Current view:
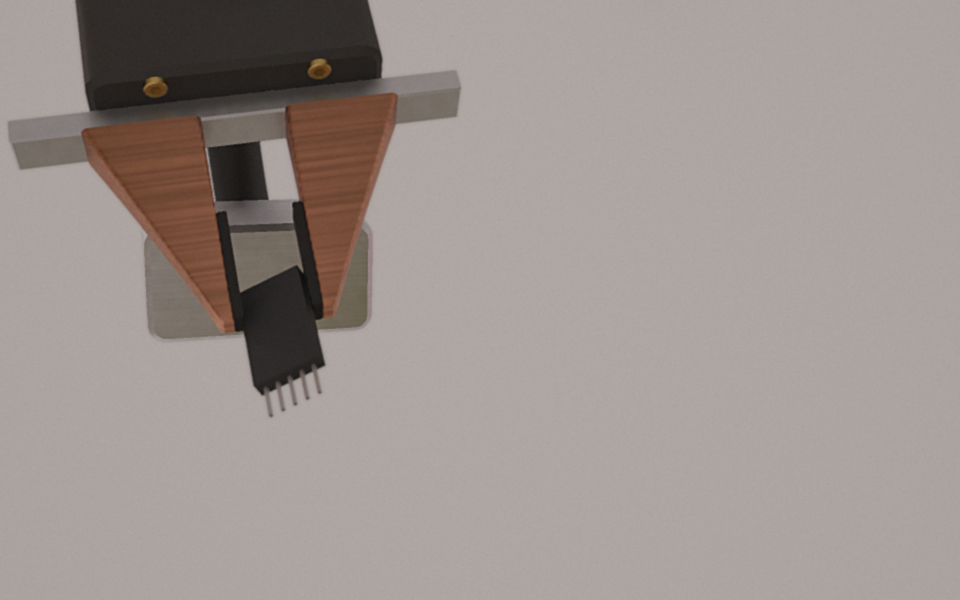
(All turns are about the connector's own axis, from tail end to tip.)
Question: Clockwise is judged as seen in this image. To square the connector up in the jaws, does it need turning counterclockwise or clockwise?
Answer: clockwise
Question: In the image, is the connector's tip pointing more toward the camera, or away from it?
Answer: toward
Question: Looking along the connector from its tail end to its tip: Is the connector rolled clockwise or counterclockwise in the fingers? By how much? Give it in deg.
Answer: 24° clockwise
